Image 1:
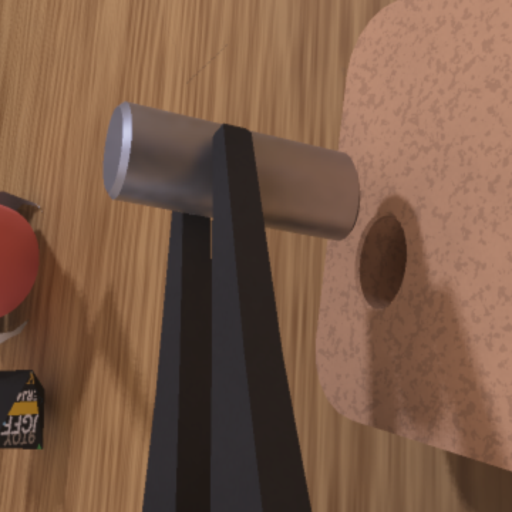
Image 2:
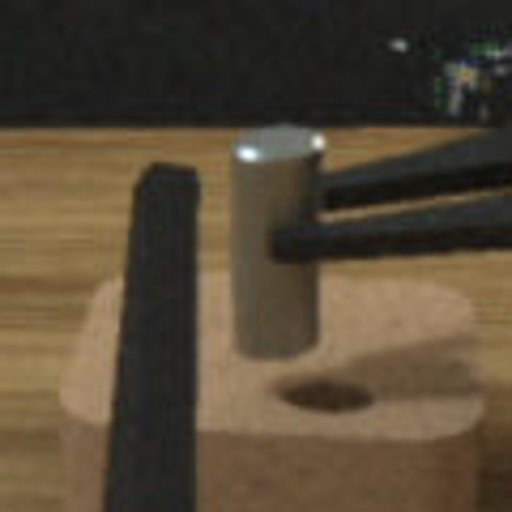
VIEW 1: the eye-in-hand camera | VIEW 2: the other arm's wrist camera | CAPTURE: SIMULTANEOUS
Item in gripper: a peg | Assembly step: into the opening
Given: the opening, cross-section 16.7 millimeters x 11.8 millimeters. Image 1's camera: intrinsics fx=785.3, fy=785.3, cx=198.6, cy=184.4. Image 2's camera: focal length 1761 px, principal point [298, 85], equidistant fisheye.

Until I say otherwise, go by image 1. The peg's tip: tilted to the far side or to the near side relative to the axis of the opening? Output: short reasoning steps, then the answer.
If it were straight, the peg would be seen about 51° from end-on
It's seen about 58° from end-on
Its rear end leans 58 - 51 = 7° to the far side, so its tip points to the near side
Answer: near side

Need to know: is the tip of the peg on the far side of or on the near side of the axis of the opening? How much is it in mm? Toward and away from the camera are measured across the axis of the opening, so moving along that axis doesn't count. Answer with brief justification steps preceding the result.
Image 1: tip at [344, 196], opening at [379, 261]
Image 2: tip at [276, 346], opening at [328, 396]
Let g be the gap along the axis, d the offset away from image 1's camera, and s the offset downward in image 1
s ≈ -9.8 mm
In image 1 it looks 7.7 mm out along the axis: 0.73 g + 0.68 d + 0.03 s = 7.7
In image 2 it looks 8.7 mm out along the axis: 0.89 g - 0.46 d - 0.07 s = 8.7
Solving: g = 9.7 mm, d = 1.3 mm
Answer: far side, 1.3 mm

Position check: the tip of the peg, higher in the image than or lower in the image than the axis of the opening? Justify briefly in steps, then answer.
Tip at [344, 196], opening at [379, 261]
Gap along the axis ≈ 9.7 mm
Pushed straight in, it lands at [386, 206]
Its miss has a component of 54.8 px toward the top of the picture
Scale that way ≈ 5.61 px/mm
Offset = 54.8 / 5.61 = 9.8 mm
Answer: higher

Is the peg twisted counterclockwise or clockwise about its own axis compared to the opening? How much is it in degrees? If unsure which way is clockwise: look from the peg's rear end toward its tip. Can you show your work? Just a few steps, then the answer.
Across its tip, its midline runs from [341, 161] to [347, 234]
Matched to the opening, that would run from [349, 157] to [339, 237]
So it's rolled about 20° counterclockwise
Answer: counterclockwise, 20°
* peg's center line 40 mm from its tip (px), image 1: [125, 151]
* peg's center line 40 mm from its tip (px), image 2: [276, 150]
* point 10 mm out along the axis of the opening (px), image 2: [330, 347]
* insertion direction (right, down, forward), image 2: [-0.02, 0.95, 0.30]
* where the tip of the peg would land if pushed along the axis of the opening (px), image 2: [275, 394]
